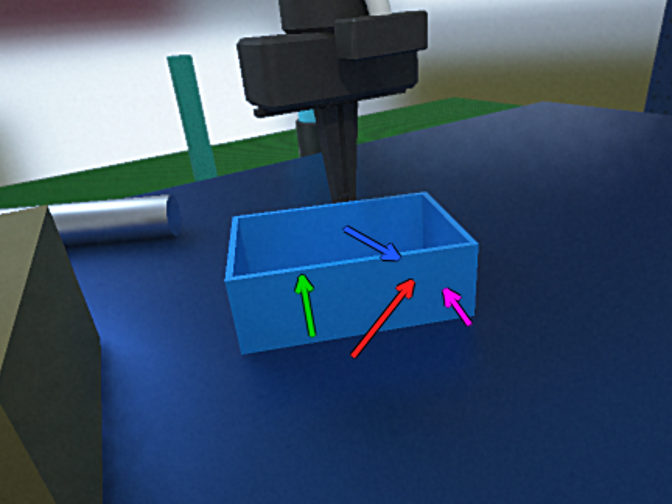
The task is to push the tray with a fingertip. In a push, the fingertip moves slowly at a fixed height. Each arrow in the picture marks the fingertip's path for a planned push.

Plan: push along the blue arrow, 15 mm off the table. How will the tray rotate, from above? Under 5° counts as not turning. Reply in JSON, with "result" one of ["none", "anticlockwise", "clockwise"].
{"result": "clockwise"}
